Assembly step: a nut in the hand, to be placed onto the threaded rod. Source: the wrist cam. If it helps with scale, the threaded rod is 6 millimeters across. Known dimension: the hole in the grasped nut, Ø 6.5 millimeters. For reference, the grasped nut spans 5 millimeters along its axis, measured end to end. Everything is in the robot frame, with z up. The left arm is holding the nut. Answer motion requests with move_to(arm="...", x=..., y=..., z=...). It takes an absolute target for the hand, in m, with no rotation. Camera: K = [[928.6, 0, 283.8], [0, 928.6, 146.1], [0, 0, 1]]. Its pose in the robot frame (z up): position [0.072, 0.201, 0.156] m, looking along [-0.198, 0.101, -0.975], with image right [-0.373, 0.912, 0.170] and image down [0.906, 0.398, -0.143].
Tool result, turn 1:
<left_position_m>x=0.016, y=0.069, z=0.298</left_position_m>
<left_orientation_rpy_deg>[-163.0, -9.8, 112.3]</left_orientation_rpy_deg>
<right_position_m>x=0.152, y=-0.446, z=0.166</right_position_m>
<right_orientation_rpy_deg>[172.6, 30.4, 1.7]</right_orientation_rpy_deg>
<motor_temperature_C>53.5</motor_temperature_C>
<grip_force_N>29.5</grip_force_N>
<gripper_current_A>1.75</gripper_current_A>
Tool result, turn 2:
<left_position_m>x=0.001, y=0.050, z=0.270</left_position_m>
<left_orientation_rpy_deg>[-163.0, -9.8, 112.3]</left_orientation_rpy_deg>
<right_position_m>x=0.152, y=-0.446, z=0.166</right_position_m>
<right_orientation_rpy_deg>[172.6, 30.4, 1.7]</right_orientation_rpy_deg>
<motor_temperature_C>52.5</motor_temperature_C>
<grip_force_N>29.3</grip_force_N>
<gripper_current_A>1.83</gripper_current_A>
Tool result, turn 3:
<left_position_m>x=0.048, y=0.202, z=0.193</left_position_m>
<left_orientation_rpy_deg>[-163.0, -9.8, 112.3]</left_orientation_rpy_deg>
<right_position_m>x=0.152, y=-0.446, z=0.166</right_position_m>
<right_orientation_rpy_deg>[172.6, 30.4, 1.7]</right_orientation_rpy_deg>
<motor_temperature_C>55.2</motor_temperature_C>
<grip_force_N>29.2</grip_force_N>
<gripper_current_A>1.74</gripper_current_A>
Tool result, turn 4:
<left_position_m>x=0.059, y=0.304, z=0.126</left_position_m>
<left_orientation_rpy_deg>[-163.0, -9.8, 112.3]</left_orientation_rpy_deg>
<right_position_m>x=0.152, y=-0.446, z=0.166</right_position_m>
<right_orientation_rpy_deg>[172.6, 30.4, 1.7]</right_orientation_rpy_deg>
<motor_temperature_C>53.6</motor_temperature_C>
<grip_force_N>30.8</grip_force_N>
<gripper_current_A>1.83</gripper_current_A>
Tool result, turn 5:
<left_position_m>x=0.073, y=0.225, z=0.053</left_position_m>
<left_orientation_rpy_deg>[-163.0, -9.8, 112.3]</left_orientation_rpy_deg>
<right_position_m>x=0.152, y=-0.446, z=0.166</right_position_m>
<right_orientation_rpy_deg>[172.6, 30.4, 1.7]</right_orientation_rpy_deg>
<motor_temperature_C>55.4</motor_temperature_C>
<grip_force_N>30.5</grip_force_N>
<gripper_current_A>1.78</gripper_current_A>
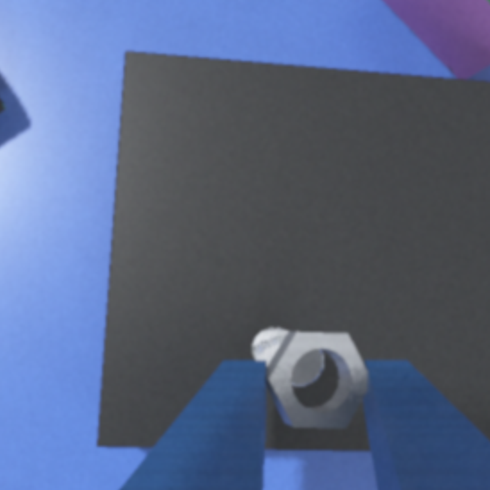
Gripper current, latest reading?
1.78 A
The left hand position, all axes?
x=0.073, y=0.225, z=0.053
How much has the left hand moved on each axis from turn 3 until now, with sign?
x=0.025, y=0.023, z=-0.140
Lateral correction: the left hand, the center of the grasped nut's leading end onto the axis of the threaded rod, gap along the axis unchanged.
move_to(arm="left", x=0.072, y=0.225, z=0.053)
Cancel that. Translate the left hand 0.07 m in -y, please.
move_to(arm="left", x=0.073, y=0.155, z=0.053)
